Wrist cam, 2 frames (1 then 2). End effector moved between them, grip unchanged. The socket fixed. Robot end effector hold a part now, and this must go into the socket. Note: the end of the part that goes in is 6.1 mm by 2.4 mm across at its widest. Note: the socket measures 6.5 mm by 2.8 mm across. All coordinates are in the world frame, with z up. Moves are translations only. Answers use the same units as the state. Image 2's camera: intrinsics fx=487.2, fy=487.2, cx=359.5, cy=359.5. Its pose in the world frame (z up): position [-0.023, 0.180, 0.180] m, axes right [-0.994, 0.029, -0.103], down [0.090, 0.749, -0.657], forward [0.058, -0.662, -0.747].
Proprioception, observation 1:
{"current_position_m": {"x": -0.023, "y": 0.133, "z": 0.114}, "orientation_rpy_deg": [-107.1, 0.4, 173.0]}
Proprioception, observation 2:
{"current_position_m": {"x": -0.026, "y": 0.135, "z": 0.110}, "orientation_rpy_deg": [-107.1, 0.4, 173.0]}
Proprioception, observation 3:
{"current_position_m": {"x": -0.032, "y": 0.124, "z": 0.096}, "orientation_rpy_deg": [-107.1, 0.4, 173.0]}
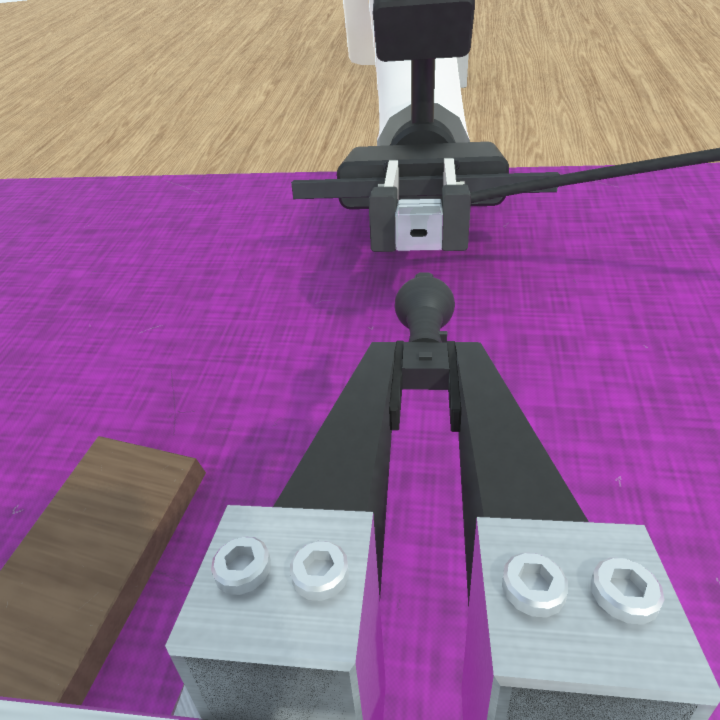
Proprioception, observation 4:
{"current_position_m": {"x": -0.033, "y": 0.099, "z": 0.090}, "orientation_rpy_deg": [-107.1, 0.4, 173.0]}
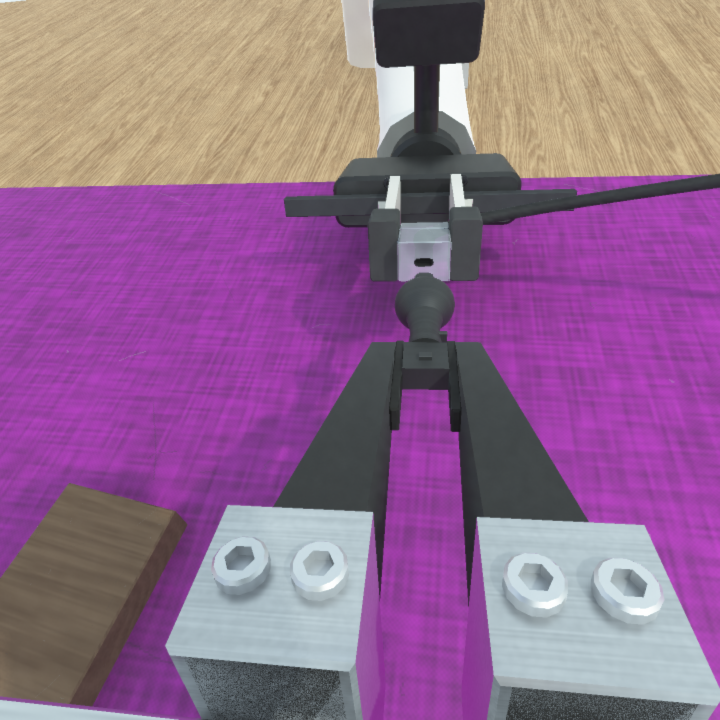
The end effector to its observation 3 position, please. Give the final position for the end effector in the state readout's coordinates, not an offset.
{"x": -0.032, "y": 0.124, "z": 0.096}
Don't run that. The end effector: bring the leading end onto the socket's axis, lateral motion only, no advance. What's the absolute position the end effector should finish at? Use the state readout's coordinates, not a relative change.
{"x": -0.033, "y": 0.099, "z": 0.090}
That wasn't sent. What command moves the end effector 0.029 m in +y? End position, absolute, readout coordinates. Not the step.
{"x": -0.033, "y": 0.128, "z": 0.090}
